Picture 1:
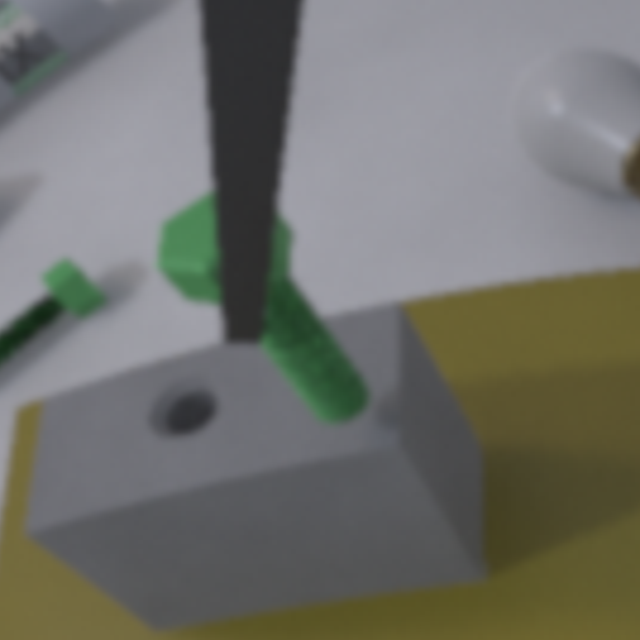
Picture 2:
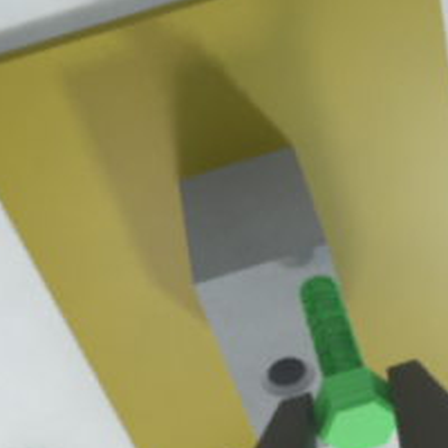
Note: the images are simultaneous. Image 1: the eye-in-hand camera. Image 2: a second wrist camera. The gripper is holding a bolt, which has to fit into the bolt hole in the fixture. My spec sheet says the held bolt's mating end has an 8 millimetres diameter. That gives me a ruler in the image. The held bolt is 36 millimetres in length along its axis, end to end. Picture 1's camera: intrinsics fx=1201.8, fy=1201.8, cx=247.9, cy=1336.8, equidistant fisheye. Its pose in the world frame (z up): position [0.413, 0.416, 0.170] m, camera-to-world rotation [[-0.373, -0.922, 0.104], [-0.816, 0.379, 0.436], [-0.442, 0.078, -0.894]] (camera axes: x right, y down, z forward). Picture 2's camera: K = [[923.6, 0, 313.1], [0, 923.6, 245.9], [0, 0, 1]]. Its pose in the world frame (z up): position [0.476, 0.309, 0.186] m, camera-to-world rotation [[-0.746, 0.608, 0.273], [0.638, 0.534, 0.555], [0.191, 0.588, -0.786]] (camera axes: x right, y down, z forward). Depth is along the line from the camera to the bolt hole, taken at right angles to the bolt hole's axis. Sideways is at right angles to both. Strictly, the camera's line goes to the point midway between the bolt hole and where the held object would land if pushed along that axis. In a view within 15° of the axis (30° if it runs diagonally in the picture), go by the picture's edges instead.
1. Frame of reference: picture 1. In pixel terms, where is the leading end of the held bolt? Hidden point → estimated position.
(342, 402)
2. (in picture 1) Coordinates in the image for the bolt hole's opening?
(185, 406)
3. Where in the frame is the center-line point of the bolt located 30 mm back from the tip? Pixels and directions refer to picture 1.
(235, 260)
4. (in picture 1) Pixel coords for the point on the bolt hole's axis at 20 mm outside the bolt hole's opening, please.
(111, 331)
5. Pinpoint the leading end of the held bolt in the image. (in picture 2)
(318, 289)
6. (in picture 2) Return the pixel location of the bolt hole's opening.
(288, 377)
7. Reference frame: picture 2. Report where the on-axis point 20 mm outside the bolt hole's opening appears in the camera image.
(305, 447)
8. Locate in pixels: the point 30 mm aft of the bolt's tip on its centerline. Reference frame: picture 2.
(352, 400)
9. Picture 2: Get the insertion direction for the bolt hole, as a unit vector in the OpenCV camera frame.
[-0.19, -0.59, 0.79]
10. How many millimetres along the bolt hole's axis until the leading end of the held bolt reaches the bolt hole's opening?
6.1 mm
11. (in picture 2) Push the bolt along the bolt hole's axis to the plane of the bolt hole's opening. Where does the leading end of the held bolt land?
(312, 270)
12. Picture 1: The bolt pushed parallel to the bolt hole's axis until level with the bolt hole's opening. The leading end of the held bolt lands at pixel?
(360, 427)
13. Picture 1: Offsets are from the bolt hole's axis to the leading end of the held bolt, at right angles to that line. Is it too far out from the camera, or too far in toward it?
Too far in toward the camera, 23.6 mm.
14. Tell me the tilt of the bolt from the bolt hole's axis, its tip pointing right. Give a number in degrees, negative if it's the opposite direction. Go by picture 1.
0
